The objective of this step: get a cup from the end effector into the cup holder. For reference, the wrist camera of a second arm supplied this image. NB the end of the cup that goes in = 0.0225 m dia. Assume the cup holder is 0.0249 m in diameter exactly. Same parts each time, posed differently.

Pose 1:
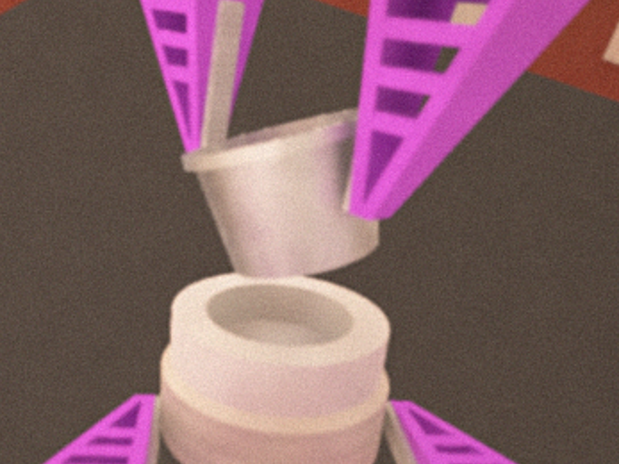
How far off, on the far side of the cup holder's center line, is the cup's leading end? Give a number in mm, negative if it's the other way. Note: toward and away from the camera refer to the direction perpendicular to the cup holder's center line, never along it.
-2.9
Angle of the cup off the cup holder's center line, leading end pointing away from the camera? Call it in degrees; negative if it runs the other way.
-3

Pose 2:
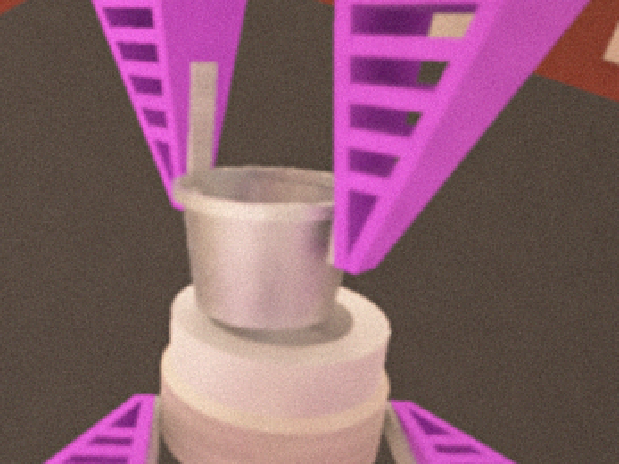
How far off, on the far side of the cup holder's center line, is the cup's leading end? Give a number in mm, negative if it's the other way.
-2.8
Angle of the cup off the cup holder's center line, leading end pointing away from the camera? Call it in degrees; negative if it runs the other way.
-1

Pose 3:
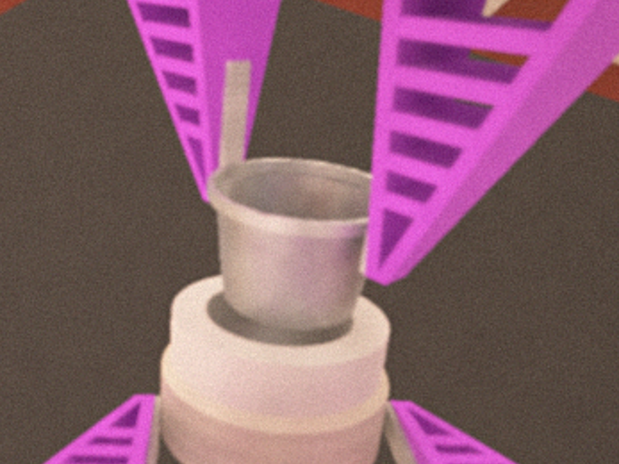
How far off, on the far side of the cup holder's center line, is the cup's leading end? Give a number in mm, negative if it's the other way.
2.6
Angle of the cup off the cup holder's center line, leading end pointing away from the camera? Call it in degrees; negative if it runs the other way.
6

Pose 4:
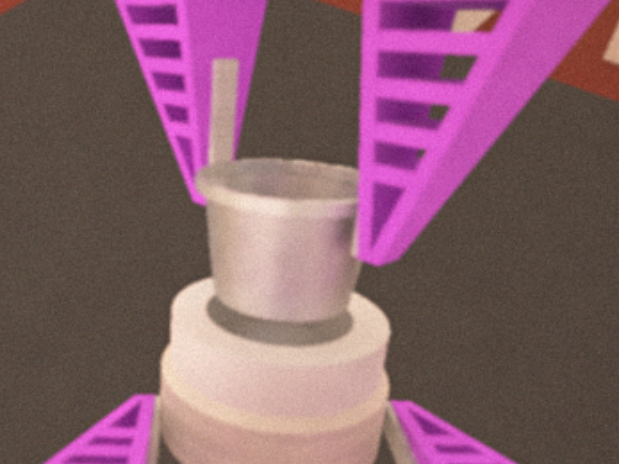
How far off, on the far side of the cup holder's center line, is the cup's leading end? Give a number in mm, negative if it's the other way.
0.0
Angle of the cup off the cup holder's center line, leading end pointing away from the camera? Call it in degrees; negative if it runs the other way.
0

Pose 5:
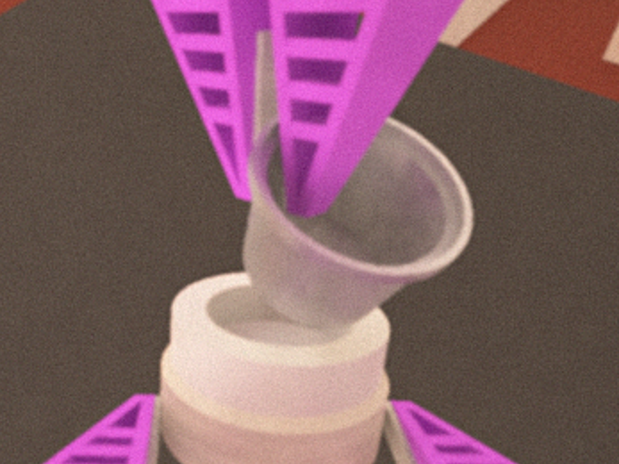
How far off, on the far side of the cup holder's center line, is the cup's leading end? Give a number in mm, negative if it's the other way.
-3.6
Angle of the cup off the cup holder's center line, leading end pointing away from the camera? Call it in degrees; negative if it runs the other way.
31

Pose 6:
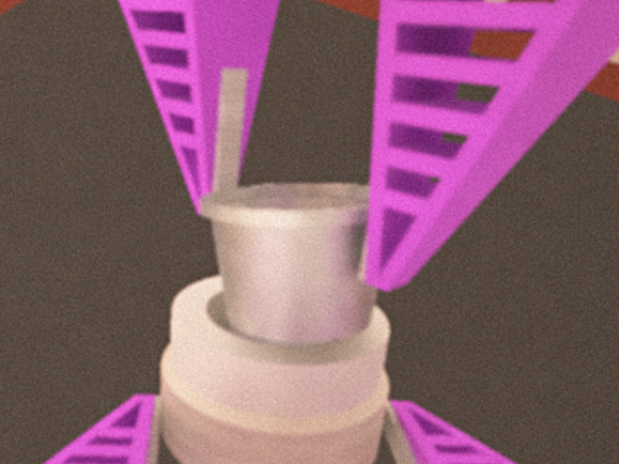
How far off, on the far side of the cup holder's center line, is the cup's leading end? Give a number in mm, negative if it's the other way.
-5.1
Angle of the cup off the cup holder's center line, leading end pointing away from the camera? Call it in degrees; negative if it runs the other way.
-5

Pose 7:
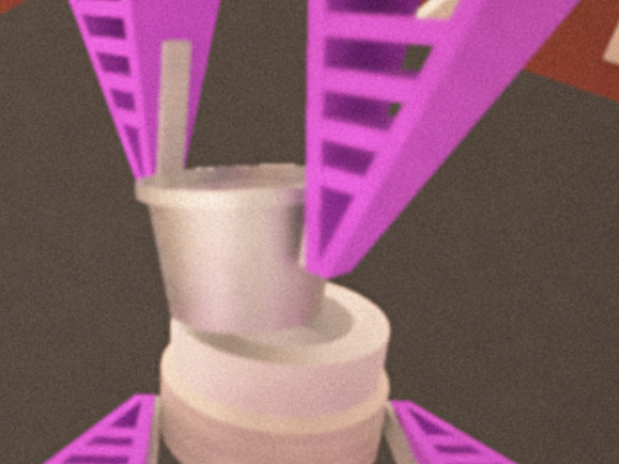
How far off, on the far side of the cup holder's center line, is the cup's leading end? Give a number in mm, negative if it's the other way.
-11.4
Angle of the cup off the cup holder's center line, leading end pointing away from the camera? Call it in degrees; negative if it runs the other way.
-5
